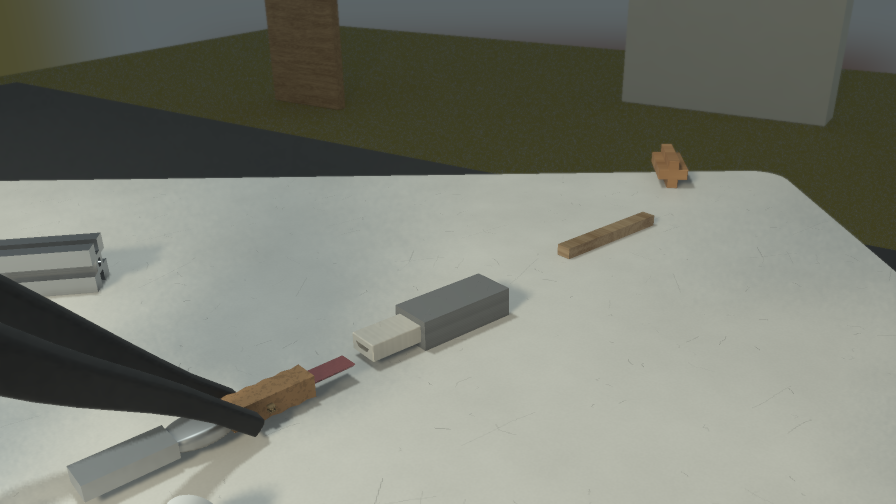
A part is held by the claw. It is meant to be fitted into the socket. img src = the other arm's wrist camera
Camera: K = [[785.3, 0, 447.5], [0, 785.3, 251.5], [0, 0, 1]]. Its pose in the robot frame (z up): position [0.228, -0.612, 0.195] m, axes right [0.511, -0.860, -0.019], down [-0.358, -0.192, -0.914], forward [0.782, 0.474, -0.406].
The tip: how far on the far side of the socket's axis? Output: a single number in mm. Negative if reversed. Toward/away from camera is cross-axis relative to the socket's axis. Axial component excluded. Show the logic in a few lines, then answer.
Tip at (349, 361), socket at (362, 347)
Gap along the axis ≈ 8.8 mm
Pushed straight in, it lands at (369, 352)
Its miss has a component of 4.8 px closer to the camera
Scale that way ≈ 1.28 px/mm
Offset = 4.8 / 1.28 = 3.8 mm
Answer: -3.8

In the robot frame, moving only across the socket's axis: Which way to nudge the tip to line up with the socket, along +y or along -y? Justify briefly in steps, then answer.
Move down in the image ≈ -2.9 mm, along [-0.20, -0.54, -0.82]
Move farther from the camera ≈ 3.7 mm, along [0.28, 0.77, -0.57]
y: -2.9 × -0.54 + 3.7 × 0.77 = 4.4 mm
Answer: +y

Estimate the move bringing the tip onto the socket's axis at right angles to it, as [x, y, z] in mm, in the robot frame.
[1.6, 4.5, 0.2]

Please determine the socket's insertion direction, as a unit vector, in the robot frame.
[0.94, -0.34, 0.00]

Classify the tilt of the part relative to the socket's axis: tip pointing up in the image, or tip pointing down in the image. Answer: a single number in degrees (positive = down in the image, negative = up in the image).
-1

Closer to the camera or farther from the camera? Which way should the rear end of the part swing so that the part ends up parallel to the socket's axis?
Farther

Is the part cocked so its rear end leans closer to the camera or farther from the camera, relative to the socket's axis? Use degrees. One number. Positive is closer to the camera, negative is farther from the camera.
2

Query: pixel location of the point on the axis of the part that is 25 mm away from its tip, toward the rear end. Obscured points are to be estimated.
(286, 389)

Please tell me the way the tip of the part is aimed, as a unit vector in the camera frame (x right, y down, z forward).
[0.74, -0.28, 0.61]

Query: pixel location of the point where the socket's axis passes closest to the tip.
(341, 355)

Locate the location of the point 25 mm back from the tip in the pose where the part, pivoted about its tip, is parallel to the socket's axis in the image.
(285, 388)

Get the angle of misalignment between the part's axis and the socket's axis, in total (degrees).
3
